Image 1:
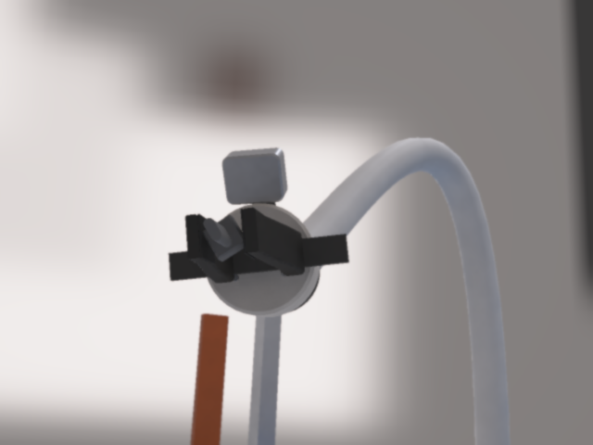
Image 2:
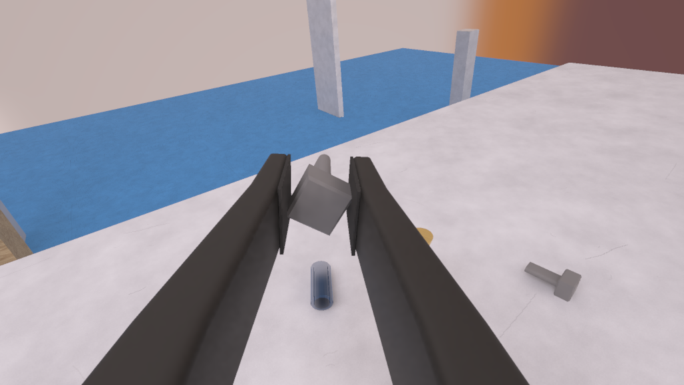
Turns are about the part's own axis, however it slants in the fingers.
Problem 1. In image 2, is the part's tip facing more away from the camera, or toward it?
away
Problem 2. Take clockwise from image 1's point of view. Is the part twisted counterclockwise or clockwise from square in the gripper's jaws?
counterclockwise
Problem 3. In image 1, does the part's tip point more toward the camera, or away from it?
toward
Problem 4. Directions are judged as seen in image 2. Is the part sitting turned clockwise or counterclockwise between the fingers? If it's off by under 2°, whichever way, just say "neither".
clockwise
